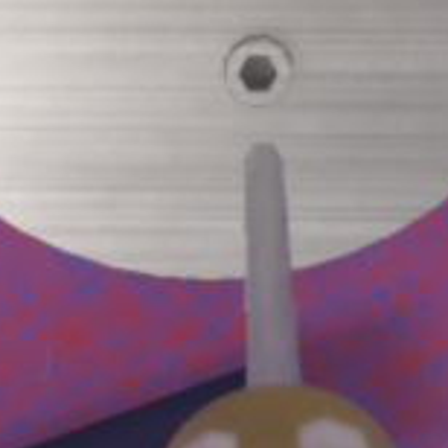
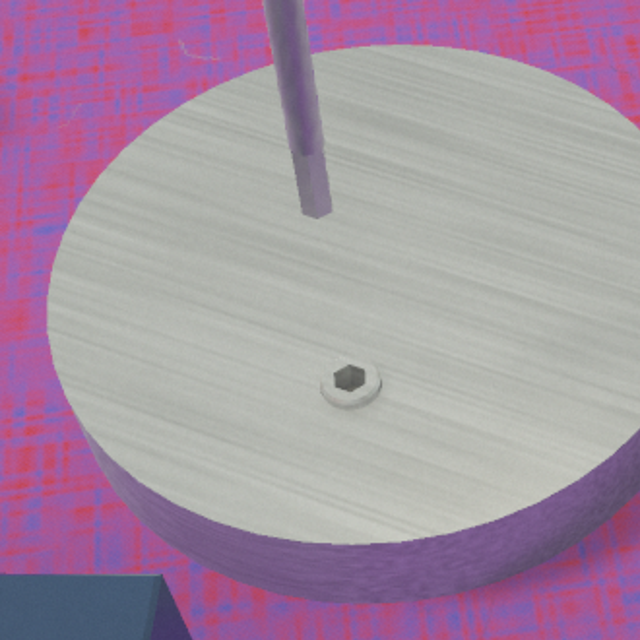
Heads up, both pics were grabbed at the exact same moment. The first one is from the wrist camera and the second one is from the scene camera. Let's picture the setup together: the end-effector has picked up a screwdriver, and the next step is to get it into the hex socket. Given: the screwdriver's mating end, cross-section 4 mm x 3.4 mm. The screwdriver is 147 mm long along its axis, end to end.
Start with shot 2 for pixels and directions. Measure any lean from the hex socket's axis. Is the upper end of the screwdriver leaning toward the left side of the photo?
No
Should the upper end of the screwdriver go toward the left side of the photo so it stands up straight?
Yes
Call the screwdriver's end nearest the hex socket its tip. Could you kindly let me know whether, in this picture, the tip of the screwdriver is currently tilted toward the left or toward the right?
The tip is tilted toward the left.
